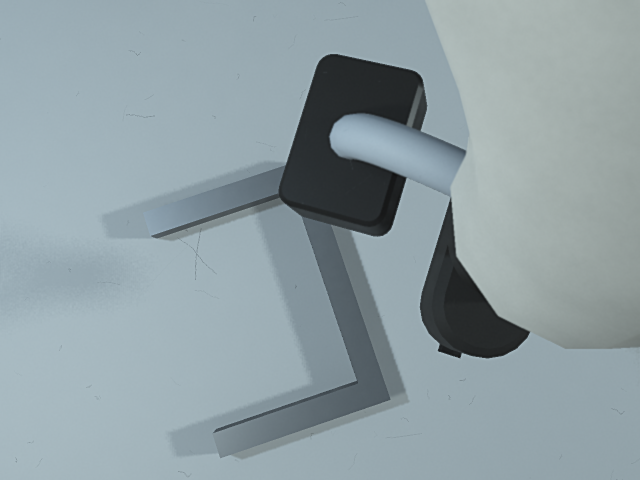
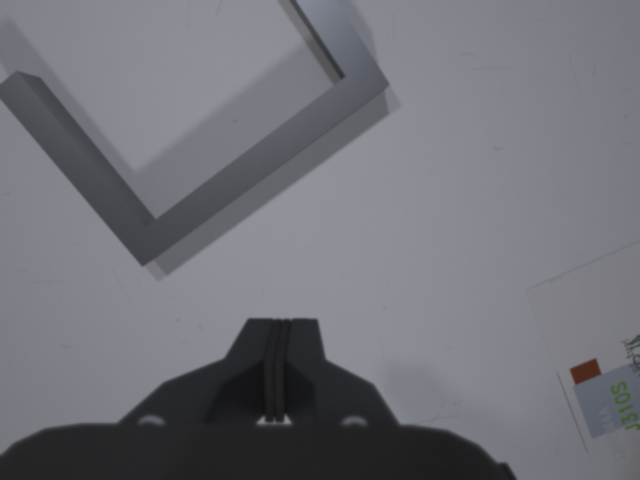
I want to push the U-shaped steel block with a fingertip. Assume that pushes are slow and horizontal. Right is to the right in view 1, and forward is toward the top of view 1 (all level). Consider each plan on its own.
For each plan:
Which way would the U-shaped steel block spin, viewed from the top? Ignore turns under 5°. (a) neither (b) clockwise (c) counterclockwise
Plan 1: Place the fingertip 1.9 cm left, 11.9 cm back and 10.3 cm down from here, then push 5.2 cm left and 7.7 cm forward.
a
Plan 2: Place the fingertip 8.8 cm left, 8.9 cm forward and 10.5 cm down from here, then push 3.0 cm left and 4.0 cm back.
c
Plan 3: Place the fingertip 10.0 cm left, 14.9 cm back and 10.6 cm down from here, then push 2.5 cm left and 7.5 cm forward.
b
